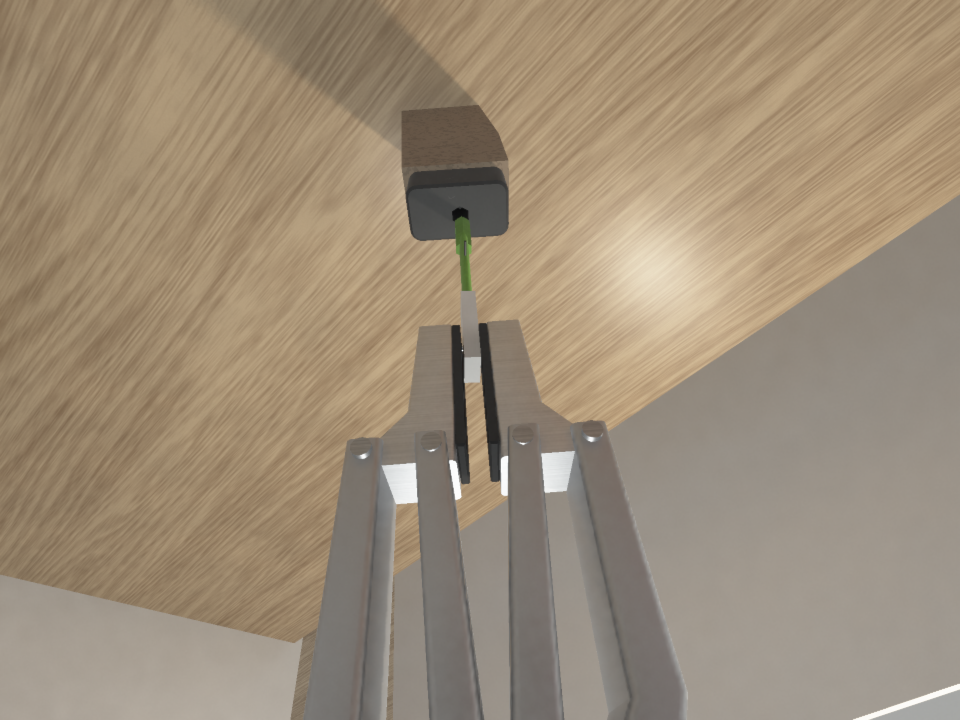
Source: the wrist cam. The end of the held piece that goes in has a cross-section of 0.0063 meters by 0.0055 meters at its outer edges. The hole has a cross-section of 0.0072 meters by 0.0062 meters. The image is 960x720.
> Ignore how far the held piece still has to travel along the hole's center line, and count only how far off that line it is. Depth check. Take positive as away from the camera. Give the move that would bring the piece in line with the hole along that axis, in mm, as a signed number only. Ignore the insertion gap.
-1.6
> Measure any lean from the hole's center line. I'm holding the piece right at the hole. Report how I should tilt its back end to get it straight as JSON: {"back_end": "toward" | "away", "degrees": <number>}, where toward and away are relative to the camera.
{"back_end": "toward", "degrees": 9}
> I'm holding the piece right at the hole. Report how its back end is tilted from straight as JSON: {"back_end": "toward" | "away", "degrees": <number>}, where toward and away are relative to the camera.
{"back_end": "away", "degrees": 9}
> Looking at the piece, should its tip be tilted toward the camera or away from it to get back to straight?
away
